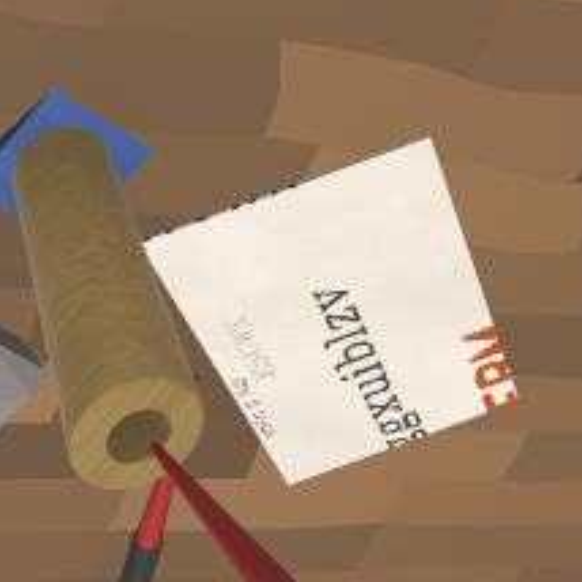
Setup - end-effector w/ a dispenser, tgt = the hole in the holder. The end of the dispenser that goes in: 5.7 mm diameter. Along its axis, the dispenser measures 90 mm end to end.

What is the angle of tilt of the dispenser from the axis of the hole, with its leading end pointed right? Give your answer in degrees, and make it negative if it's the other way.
-14
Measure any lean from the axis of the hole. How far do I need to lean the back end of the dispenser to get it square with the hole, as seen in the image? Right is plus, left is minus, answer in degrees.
-14°
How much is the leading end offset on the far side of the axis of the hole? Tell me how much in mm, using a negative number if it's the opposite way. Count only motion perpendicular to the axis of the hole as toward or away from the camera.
0.3
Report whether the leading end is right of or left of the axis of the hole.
Right
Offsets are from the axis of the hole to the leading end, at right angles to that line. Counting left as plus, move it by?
1.2 mm
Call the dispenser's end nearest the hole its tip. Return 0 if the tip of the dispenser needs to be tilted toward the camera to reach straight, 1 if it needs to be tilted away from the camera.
0
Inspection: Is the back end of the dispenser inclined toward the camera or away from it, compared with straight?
The back end is inclined 11° toward the camera.
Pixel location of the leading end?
[154, 447]
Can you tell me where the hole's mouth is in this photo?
[139, 436]
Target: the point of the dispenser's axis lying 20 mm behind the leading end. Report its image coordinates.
[241, 549]
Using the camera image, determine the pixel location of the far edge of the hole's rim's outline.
[146, 459]
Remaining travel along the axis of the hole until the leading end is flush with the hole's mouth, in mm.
2.0 mm
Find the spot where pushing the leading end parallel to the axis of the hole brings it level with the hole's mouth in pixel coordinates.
[150, 434]
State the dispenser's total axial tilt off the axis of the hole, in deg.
18°
